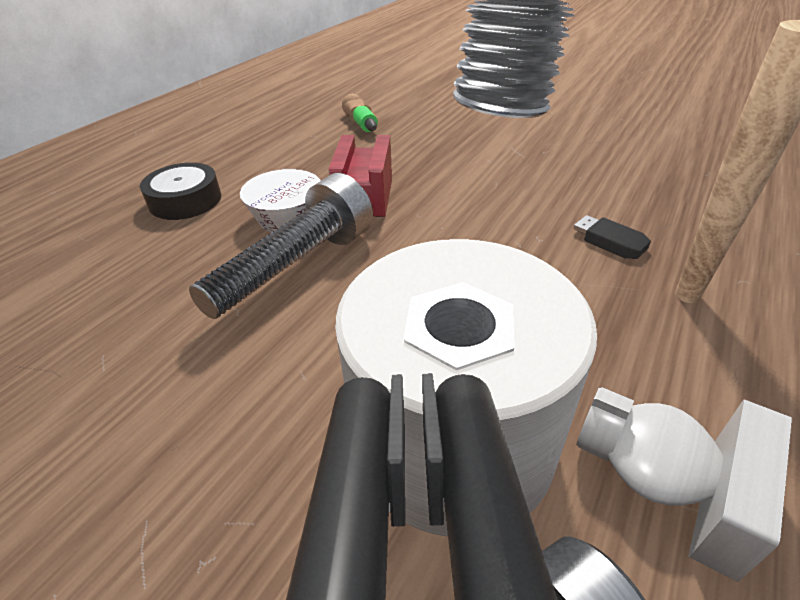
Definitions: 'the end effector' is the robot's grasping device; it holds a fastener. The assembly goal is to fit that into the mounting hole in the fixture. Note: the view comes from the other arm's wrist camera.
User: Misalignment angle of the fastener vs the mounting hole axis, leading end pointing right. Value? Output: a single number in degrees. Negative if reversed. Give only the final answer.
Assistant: -6
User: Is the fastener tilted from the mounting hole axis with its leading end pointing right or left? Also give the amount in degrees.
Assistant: Left, 6°
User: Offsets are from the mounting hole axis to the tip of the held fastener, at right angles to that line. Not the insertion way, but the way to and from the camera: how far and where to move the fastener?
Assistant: 4.1 mm farther from the camera
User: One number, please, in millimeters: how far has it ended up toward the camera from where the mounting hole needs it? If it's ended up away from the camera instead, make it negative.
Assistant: +4.1 mm
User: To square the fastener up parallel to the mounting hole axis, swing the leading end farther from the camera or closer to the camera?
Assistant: Farther
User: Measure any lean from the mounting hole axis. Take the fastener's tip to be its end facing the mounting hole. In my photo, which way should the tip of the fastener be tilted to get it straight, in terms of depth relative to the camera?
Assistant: Away from the camera
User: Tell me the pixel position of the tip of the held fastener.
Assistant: x=499, y=104
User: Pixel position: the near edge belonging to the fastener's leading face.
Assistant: x=500, y=116
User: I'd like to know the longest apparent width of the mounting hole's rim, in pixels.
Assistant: 72 px
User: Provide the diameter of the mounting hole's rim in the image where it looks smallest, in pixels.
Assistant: 50 px
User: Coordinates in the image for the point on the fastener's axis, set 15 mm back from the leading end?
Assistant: x=517, y=19
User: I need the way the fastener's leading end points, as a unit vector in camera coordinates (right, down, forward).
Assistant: [-0.10, 0.81, 0.58]
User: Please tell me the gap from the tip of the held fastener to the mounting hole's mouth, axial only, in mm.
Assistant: 64.9 mm
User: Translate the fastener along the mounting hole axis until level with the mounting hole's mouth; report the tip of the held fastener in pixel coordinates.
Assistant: x=476, y=332
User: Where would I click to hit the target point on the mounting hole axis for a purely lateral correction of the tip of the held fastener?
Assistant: x=475, y=96
